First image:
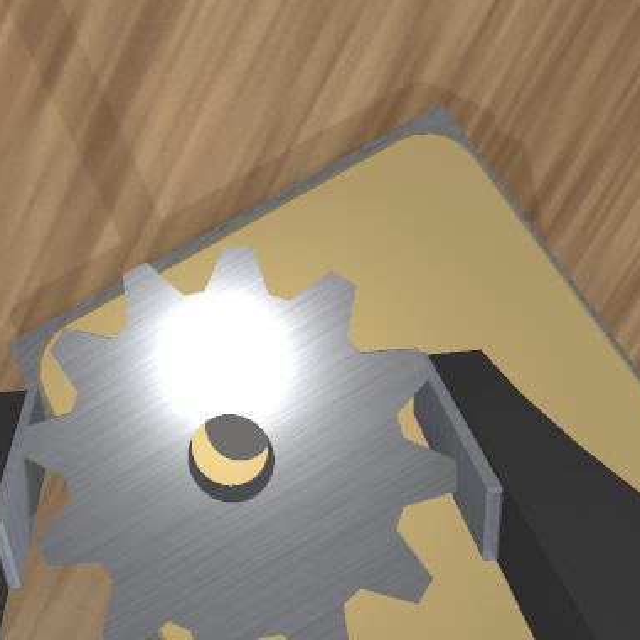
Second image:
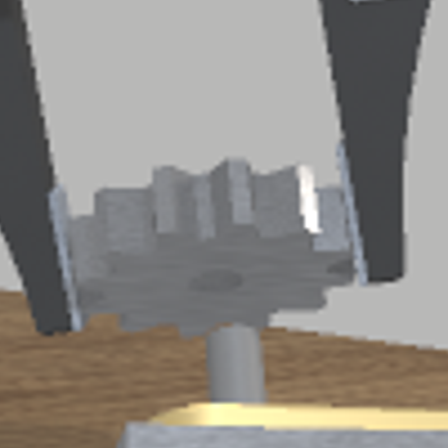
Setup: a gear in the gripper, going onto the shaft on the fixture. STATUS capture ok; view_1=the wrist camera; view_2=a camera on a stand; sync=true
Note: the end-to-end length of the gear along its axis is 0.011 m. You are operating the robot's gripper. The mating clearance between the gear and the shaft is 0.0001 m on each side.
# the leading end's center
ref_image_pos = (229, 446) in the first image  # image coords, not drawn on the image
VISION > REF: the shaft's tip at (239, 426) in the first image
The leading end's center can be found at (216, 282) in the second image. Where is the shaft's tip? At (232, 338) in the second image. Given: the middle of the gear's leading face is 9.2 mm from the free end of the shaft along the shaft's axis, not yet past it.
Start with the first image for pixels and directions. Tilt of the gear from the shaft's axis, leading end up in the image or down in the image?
Up
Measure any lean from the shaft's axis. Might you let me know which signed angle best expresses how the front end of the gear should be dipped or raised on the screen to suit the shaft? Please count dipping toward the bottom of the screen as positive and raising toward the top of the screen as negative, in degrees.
+5°
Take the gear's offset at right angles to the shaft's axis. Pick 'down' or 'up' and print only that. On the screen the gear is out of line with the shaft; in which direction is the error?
down
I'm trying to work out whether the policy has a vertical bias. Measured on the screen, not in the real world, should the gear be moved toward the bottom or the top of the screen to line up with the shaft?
Top
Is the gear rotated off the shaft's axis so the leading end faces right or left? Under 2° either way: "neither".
neither
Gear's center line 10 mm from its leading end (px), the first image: (230, 456)
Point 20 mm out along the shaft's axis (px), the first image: (241, 426)
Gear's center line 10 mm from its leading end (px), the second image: (210, 226)
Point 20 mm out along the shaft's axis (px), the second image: (223, 228)
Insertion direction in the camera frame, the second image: [0.08, 0.88, -0.46]
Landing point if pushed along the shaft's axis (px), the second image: (220, 333)
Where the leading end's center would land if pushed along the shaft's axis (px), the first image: (229, 444)
